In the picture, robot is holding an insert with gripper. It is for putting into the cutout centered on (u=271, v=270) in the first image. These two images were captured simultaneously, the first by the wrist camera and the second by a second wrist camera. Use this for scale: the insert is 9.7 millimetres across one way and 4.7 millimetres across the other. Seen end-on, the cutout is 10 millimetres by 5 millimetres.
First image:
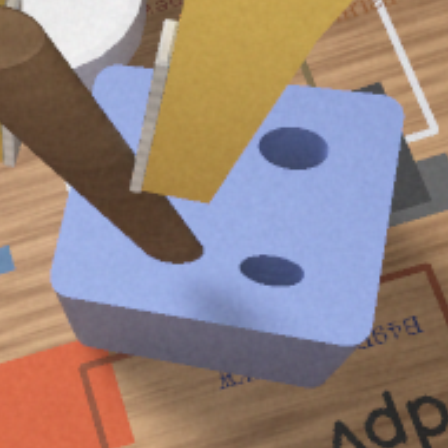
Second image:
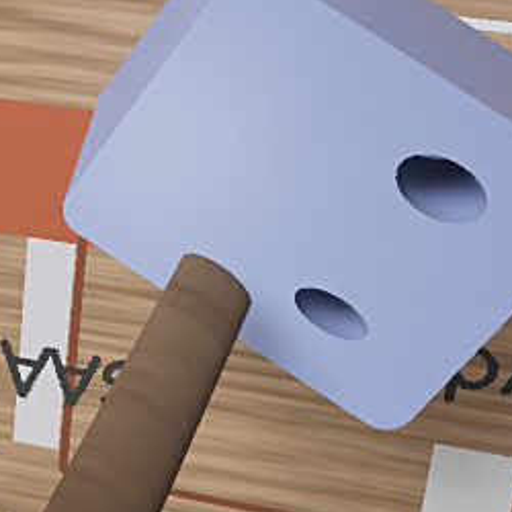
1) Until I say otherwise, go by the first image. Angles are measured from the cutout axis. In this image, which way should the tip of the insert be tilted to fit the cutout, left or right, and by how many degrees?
Left, 8 degrees
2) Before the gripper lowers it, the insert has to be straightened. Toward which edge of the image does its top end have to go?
Right
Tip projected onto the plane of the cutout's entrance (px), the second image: [218, 252]
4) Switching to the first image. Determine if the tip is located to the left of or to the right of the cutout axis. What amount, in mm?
Left, 15 mm
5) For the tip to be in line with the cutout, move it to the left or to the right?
Right
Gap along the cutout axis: 7 mm
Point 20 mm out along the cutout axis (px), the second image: [338, 408]
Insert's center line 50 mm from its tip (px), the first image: [86, 154]
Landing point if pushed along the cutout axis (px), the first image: [172, 263]
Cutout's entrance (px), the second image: [330, 314]
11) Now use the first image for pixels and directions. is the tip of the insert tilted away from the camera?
yes
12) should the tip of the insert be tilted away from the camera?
no
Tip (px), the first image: [172, 248]
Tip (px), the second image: [216, 280]
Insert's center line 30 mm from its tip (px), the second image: [140, 436]
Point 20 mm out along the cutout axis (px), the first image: [288, 224]
